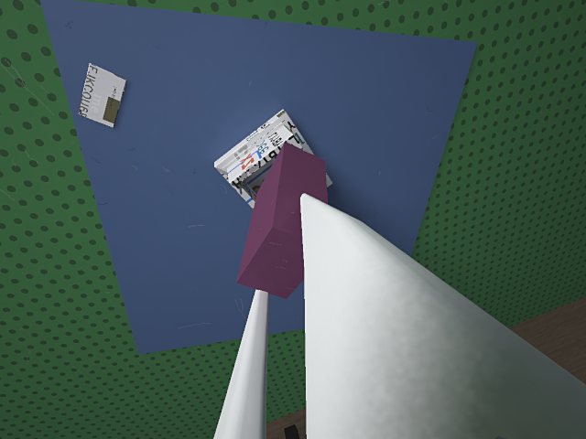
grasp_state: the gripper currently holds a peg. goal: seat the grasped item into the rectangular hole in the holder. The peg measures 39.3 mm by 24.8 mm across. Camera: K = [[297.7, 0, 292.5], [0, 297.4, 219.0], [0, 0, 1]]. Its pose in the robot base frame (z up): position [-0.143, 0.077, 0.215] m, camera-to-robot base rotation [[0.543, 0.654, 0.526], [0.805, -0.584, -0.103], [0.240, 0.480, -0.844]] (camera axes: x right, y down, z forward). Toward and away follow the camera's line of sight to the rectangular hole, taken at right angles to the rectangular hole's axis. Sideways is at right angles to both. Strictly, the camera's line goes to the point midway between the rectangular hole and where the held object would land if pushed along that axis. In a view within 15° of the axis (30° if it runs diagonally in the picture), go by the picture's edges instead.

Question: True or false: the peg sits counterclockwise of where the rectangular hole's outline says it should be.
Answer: True.
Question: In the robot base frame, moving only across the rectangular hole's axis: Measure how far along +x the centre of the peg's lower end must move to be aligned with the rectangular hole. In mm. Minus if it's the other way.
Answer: 4.5
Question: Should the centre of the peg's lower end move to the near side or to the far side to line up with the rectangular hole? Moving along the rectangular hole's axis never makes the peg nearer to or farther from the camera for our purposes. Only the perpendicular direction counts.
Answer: Far side
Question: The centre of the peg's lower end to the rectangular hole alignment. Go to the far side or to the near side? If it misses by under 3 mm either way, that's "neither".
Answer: Far side
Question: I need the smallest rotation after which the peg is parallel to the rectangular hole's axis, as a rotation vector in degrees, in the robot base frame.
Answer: [-21, -1, 0]
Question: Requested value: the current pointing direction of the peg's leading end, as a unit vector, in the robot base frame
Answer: [-0.02, 0.35, -0.94]
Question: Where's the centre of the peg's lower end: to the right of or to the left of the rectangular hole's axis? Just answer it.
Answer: Right
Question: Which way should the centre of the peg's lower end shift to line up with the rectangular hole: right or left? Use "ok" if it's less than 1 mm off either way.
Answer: Left
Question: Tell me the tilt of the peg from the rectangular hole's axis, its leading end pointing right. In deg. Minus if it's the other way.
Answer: 20
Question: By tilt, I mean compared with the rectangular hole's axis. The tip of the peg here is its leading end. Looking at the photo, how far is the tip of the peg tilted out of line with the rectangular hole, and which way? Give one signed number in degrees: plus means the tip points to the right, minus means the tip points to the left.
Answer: 20°
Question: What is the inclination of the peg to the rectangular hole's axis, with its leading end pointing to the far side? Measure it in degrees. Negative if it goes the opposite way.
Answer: -4
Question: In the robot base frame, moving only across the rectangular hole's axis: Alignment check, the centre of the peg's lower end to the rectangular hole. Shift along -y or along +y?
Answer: -y
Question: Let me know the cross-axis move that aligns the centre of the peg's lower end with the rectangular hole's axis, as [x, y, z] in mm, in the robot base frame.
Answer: [4.5, -7.5, 0.0]
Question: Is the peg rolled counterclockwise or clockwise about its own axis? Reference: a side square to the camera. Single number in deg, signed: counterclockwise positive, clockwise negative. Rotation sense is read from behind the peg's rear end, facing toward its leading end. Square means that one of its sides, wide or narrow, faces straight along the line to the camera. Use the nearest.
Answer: -21
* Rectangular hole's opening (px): (277, 179)
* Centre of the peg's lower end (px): (289, 177)
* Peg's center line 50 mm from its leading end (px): (283, 238)
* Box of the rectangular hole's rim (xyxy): [238, 143, 314, 212]
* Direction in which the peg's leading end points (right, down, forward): [0.05, -0.67, 0.74]
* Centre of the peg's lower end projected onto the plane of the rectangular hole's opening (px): (282, 167)
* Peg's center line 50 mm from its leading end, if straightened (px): (315, 218)
